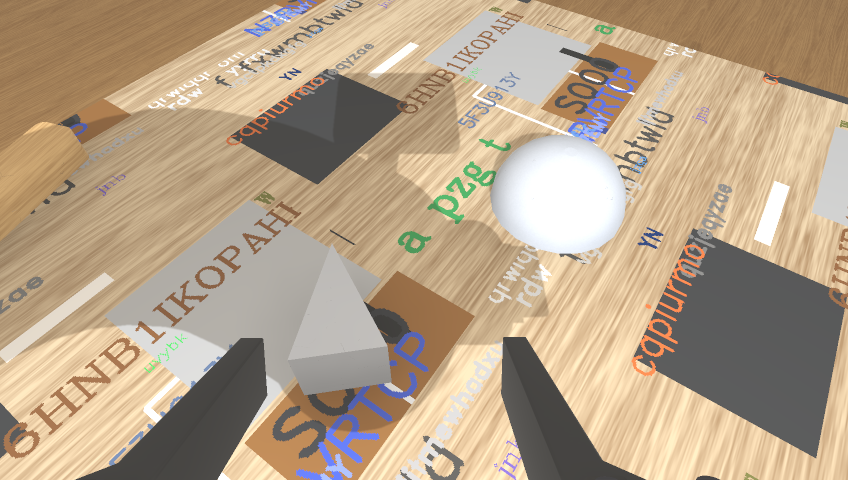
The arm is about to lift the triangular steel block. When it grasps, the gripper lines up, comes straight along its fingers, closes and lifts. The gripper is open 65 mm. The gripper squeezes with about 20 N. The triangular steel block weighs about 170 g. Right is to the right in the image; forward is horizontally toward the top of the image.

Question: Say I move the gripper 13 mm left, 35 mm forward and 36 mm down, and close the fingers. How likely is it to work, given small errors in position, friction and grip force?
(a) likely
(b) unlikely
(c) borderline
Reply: a
